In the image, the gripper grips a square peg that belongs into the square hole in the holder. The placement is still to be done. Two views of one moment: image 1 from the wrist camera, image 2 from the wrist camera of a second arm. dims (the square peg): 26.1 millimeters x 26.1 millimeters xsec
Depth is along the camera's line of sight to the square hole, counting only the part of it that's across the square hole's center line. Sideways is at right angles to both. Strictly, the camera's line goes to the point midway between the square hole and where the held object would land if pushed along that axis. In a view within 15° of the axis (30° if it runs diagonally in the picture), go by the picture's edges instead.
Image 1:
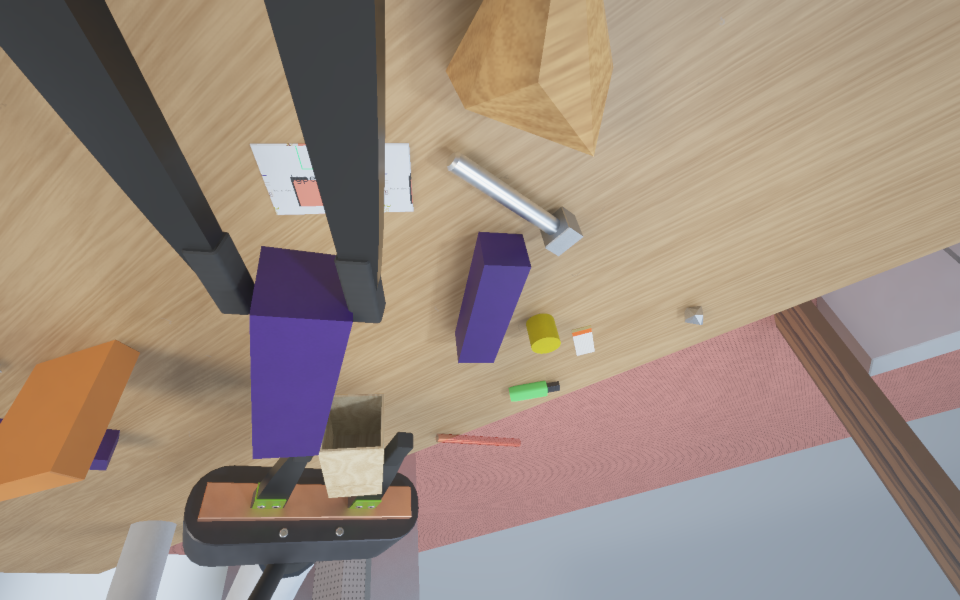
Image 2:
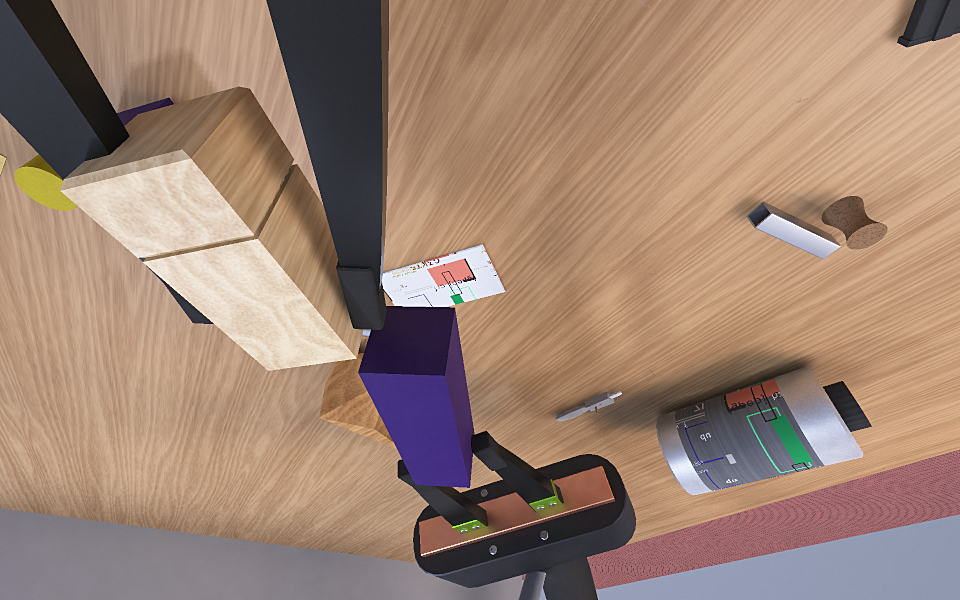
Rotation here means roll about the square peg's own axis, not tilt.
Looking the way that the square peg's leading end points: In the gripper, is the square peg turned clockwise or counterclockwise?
counterclockwise
